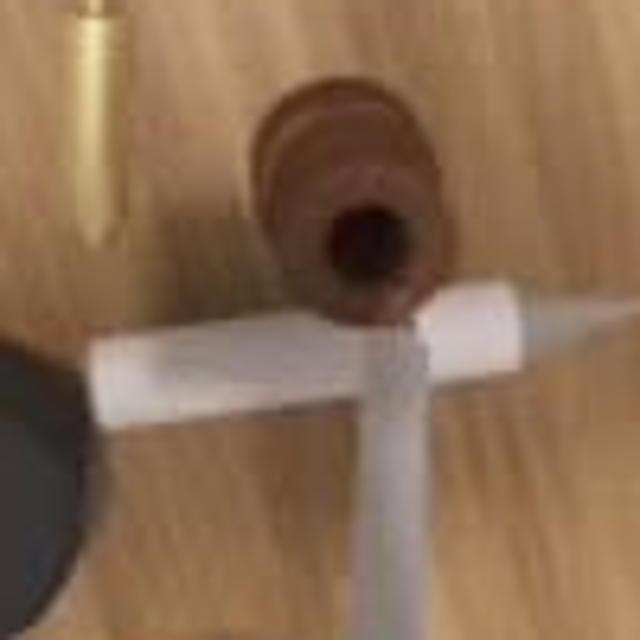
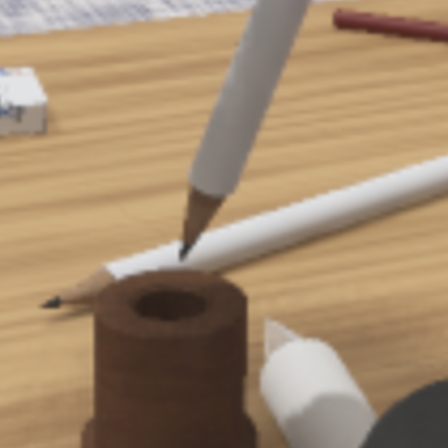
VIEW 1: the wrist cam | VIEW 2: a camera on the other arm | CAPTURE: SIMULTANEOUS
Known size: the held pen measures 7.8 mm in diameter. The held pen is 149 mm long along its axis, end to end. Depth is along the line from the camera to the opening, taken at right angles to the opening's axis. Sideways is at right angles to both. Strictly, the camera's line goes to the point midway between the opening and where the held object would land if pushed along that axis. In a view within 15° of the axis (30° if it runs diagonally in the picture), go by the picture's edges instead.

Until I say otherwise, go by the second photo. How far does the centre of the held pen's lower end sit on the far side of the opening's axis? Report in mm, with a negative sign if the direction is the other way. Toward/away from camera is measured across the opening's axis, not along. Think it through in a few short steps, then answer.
The second photo: leading end at (181, 259), opening at (171, 301)
The first photo: leading end at (399, 276), opening at (368, 248)
Let g be the gap along the axis, d the offset away from the second photo's camera, and s the offset to the right in the second photo
s ≈ 1.5 mm
In the second photo it looks 6.4 mm out along the axis: 0.89 g + 0.45 d = 6.4
In the first photo it looks 2.5 mm across the axis (right is positive): 0.91 d - 0.42 s = 2.5
Solving: g = 5.5 mm, d = 3.4 mm
Answer: 3.4
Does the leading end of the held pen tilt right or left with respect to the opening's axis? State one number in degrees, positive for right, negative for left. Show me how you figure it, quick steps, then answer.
Leading end at (181, 259)
30 mm back along its center line: (243, 100)
If it were straight, that would be at (183, 81)
The difference has a component of 60.0 px right
At about 6.63 px/mm, that's 60.0 / 6.63 = 9.0 mm
Its back end leans asin(9.0 / 30) = 17° that way, so its leading end points left
Answer: -17
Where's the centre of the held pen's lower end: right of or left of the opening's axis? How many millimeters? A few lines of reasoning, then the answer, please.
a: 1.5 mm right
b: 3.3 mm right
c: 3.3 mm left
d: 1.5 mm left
Leading end at (181, 259), opening at (171, 301)
Gap along the axis ≈ 5.4 mm
Pushed straight in, it lands at (181, 290)
Its miss has a component of 9.8 px right
Scale that way ≈ 6.45 px/mm
Offset = 9.8 / 6.45 = 1.5 mm
Answer: a
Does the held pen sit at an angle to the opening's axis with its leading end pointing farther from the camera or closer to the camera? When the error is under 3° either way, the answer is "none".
Farther
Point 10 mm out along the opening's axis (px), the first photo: (378, 277)
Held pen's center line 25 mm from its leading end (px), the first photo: (393, 409)
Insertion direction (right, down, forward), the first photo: [0.02, -0.41, 0.91]
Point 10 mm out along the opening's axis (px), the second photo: (171, 242)
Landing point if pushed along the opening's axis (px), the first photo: (393, 260)
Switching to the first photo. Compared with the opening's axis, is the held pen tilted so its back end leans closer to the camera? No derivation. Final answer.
No
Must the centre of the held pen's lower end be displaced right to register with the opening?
No
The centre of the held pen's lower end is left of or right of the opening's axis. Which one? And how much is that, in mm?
2.5 mm right
